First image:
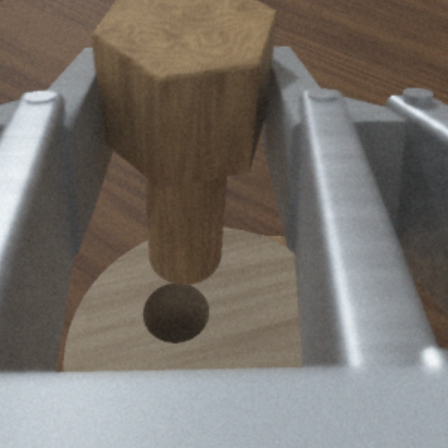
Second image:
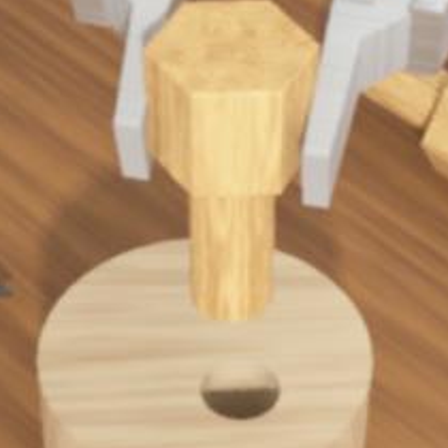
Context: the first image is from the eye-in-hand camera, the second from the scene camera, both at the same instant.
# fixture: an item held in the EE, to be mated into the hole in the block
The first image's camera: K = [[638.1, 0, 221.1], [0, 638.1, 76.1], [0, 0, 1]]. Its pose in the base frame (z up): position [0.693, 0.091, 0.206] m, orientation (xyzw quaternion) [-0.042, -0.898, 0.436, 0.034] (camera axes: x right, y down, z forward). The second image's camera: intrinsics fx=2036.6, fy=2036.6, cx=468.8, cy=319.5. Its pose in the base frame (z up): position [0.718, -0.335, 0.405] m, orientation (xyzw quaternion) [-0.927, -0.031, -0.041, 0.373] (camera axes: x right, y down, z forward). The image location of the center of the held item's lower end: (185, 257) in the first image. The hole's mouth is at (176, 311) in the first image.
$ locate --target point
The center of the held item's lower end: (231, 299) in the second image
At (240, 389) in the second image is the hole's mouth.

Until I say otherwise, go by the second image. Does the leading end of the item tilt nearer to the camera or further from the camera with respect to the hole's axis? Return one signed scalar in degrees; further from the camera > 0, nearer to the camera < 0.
-0.9
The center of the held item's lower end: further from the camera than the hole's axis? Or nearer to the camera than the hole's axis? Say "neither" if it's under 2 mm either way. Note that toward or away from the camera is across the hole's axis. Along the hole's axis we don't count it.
Further
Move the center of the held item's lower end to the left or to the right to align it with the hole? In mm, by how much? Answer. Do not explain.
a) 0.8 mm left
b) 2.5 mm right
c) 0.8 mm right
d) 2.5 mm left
b
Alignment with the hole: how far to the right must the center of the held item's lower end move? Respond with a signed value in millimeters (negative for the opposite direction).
2.5
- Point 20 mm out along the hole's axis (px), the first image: (174, 270)
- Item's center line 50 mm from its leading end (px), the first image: (186, 113)
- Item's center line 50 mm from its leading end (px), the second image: (231, 132)
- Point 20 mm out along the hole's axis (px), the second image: (242, 332)
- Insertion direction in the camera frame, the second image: [-0.10, 0.69, 0.72]
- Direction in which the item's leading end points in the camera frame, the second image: [-0.08, 0.70, 0.71]
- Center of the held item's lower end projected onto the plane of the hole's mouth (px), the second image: (230, 381)
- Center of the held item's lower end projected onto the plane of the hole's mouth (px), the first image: (186, 318)
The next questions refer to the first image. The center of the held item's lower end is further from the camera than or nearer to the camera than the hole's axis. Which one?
Nearer
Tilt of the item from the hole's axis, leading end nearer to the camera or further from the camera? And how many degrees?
Further, 0.7°
